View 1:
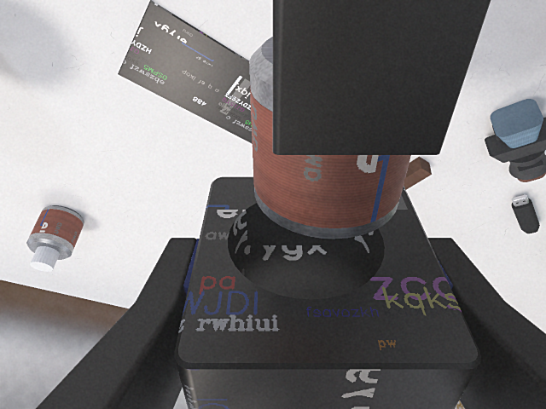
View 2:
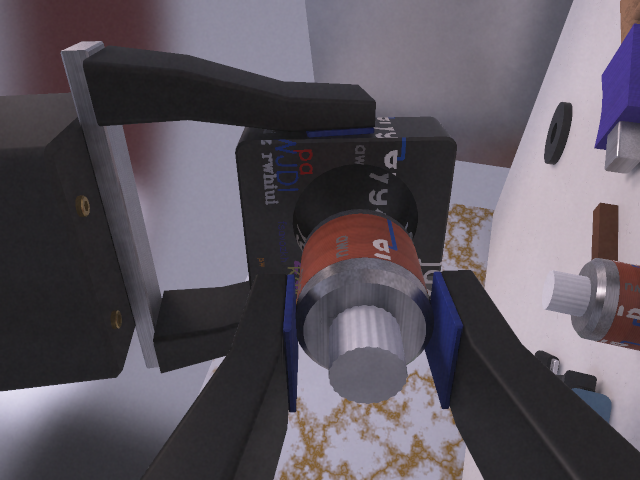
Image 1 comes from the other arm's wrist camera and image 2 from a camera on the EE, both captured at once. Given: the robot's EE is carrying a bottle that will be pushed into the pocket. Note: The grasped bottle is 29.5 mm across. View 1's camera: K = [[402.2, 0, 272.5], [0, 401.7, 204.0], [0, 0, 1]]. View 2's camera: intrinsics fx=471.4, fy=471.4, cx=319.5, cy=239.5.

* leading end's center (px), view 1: [324, 196]
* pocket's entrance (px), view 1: [305, 238]
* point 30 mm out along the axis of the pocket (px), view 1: [313, 115]
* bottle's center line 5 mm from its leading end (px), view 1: [326, 177]
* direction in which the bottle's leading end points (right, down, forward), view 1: [0.00, 0.77, 0.64]
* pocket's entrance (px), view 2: [355, 223]
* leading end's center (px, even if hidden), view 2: [358, 255]
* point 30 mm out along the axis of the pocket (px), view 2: [365, 285]
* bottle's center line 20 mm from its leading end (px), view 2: [361, 302]
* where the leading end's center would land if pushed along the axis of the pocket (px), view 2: [354, 234]
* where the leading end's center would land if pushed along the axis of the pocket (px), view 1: [320, 238]
